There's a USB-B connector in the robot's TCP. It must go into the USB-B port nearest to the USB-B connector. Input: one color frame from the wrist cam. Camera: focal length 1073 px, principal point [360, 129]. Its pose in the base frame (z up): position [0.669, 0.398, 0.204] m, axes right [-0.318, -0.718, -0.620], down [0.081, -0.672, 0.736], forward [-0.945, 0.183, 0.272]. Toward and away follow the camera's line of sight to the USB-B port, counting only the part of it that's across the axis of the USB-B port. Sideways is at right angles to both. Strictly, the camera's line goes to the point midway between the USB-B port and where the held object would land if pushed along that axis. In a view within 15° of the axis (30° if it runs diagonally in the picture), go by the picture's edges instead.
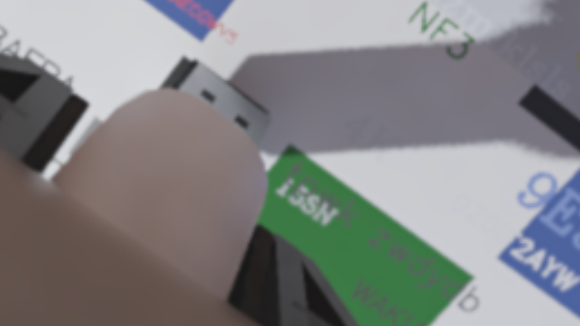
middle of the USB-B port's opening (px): [208, 117]
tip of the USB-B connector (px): [212, 120]
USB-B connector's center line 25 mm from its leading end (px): [141, 233]
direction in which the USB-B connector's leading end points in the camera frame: [0.06, -0.31, 0.95]
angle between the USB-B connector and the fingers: 4 degrees
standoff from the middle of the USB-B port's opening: 2 mm
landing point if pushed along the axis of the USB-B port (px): [214, 112]

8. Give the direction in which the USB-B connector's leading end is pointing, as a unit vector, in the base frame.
[-0.94, 0.34, -0.01]

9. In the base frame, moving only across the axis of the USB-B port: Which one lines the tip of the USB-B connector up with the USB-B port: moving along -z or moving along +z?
+z

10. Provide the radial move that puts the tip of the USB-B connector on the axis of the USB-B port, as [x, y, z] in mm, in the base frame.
[0.1, 0.2, 0.7]

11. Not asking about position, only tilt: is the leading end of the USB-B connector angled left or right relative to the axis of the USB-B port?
right

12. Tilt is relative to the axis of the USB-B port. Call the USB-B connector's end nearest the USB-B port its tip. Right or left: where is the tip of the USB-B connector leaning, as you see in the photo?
right

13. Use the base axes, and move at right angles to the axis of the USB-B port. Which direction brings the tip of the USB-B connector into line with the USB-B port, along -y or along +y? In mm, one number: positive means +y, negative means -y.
0

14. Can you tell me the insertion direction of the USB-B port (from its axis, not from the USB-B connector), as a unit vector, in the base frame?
[-0.91, 0.41, 0.00]

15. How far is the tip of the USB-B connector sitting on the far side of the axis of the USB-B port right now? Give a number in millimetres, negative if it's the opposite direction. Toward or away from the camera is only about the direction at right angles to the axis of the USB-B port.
-1

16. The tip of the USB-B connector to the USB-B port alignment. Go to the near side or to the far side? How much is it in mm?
far side, 1 mm
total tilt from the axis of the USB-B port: 4 degrees
